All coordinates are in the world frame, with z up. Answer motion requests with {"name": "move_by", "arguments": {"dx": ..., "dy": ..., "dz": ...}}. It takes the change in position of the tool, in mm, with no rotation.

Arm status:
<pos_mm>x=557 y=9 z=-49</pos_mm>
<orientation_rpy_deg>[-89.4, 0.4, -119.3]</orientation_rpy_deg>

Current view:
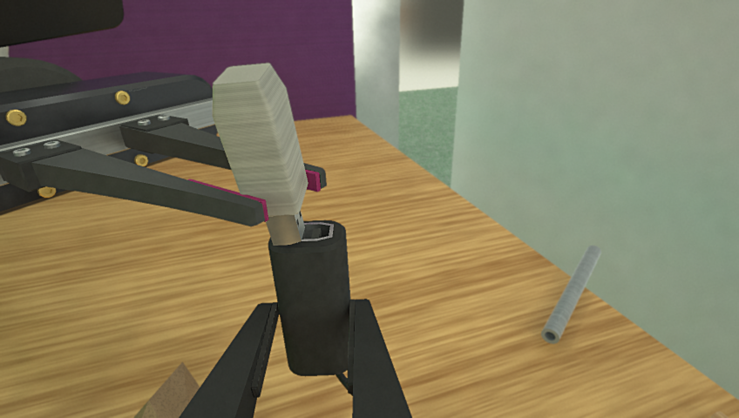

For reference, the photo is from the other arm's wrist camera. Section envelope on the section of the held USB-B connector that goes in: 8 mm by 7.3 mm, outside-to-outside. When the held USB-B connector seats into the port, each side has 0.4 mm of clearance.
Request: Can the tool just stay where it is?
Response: {"name": "move_by", "arguments": {"dx": 0, "dy": 0, "dz": 0}}
